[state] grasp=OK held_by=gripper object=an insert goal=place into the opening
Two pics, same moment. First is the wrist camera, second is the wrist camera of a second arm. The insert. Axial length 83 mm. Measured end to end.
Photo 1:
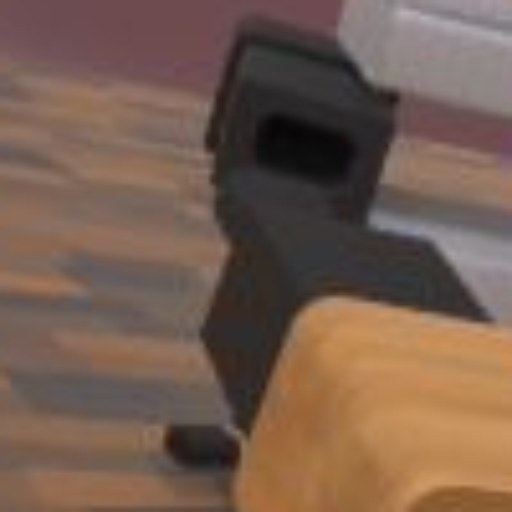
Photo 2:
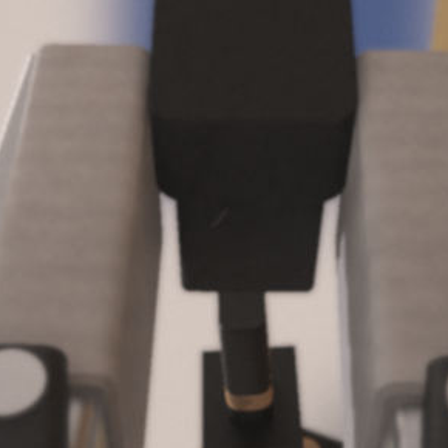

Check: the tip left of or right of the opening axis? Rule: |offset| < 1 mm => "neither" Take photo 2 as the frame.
neither
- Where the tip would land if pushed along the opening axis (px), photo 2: [243, 187]
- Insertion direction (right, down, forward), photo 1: [-0.10, -0.23, 0.97]
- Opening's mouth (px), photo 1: [303, 153]
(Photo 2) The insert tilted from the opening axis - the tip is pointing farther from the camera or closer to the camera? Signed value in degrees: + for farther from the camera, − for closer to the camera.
17.1
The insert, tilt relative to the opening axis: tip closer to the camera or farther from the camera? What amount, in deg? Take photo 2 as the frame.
17.1° farther
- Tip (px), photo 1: [266, 202]
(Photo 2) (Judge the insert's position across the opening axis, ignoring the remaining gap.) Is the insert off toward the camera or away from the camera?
away from the camera
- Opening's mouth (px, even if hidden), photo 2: [247, 218]
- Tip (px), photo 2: [241, 300]
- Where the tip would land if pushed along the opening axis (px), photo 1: [270, 140]
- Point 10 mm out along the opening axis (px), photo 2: [246, 268]
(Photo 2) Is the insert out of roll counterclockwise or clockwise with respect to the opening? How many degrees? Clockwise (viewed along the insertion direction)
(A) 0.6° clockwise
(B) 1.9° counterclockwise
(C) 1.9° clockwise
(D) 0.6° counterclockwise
C
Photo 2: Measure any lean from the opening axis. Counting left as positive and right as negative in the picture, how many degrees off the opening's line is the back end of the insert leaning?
-4.9°
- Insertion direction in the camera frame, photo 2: [0.00, -0.56, -0.83]
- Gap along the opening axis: 23.9 mm
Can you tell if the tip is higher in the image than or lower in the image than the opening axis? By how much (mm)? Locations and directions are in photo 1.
1.5 mm higher
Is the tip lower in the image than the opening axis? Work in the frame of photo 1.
No
